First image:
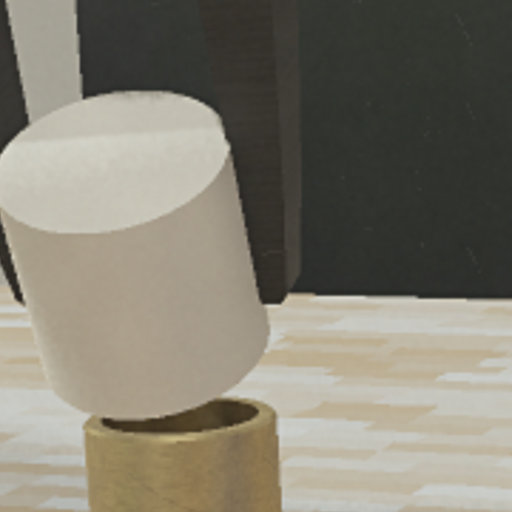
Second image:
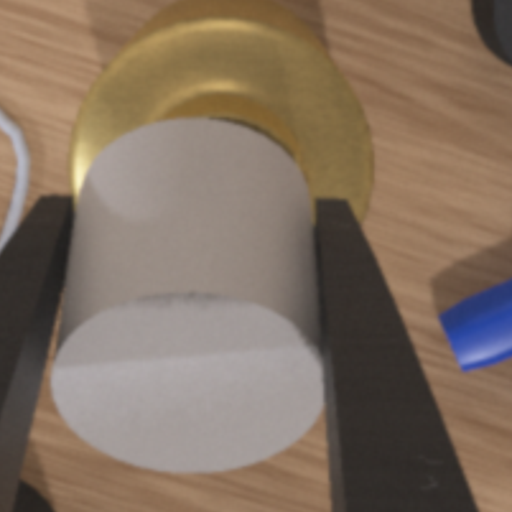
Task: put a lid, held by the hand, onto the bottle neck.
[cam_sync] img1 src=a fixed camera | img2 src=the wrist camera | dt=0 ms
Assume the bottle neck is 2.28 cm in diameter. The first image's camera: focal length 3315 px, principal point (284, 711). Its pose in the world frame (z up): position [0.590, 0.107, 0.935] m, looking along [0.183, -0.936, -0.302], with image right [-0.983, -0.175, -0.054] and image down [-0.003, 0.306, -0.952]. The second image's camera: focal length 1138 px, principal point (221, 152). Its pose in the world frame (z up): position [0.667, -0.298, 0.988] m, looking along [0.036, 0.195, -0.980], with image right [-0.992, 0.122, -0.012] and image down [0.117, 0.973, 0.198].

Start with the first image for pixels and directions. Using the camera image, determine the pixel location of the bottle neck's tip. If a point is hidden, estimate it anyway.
(179, 415)
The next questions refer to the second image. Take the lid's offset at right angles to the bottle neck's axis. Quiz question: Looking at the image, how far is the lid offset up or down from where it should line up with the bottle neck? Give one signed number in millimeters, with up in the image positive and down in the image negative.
+1 mm
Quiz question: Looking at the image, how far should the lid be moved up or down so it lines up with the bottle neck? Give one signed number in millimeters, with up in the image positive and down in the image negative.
-1 mm
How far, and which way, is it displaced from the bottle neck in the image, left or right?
3 mm left
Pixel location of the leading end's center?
(194, 209)
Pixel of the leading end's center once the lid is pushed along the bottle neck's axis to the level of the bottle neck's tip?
(196, 193)
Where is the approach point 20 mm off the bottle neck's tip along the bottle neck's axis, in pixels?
(216, 250)
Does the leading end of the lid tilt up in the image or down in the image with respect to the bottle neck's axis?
up
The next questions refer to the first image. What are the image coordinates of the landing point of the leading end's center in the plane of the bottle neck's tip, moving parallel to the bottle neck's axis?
(161, 413)
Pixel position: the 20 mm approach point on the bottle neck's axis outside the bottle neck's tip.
(168, 246)
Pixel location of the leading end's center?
(157, 347)
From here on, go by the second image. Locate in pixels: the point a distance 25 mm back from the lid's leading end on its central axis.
(189, 376)
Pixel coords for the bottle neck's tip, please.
(218, 204)
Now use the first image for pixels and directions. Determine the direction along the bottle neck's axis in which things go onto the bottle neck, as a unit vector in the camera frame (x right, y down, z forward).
[0.05, 0.95, 0.30]
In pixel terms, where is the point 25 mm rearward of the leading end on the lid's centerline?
(113, 172)
